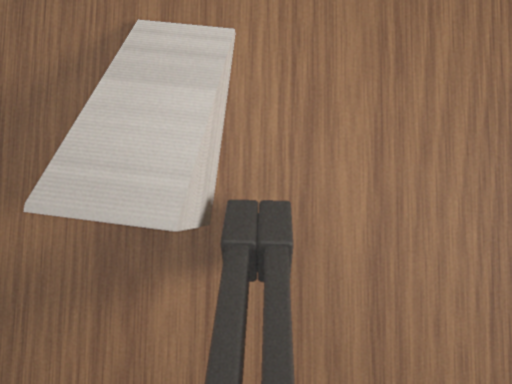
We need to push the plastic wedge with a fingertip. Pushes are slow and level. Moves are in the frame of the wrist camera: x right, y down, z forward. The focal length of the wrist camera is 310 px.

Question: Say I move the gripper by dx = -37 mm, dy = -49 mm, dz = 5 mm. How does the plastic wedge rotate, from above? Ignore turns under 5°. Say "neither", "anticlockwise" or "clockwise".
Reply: anticlockwise
